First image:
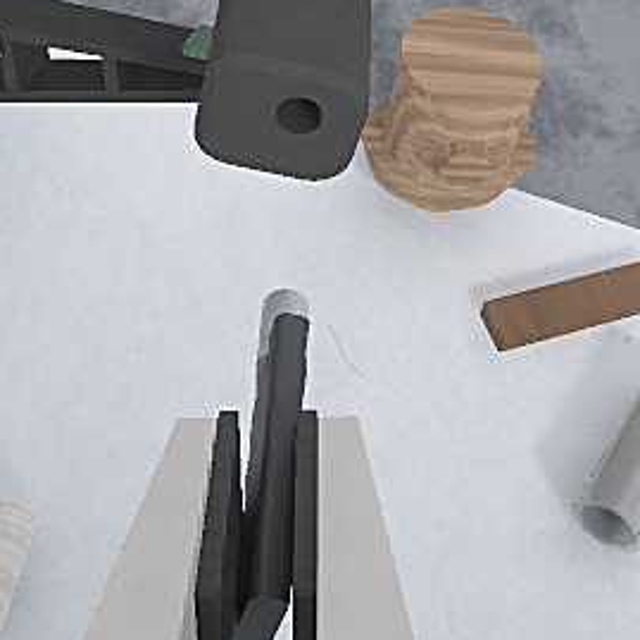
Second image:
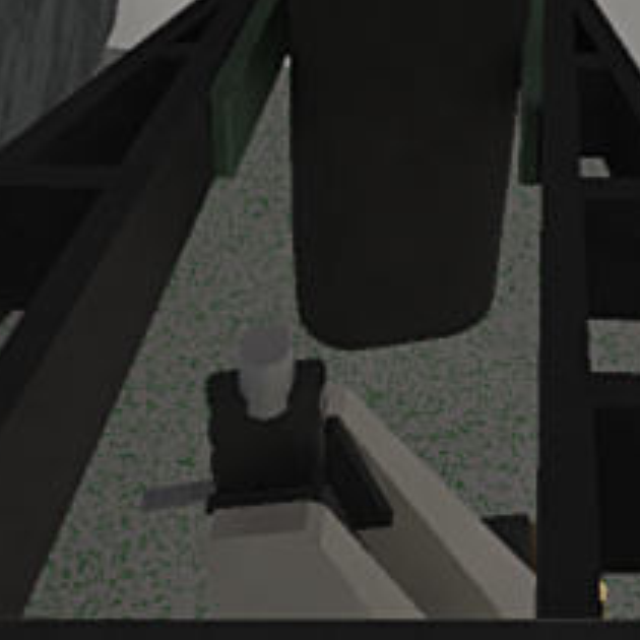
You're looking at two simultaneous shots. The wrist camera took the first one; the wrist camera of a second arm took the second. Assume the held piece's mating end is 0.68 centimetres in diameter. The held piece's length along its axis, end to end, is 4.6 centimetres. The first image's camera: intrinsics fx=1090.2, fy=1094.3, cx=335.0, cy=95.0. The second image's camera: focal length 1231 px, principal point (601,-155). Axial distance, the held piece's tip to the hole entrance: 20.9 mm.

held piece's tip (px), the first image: (286,304)
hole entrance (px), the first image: (299,115)
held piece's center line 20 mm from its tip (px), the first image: (275,424)
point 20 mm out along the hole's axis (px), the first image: (290,211)
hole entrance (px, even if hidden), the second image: (413,241)
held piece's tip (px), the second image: (265,344)
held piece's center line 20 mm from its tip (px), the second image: (267,433)
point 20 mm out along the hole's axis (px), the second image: (406,343)
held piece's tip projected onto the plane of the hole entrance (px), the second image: (262,236)
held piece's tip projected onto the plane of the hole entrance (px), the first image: (295,201)
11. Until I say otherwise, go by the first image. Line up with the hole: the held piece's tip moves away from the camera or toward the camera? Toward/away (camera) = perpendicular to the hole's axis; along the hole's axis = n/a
toward
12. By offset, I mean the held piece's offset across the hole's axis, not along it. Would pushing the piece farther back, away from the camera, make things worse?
Yes
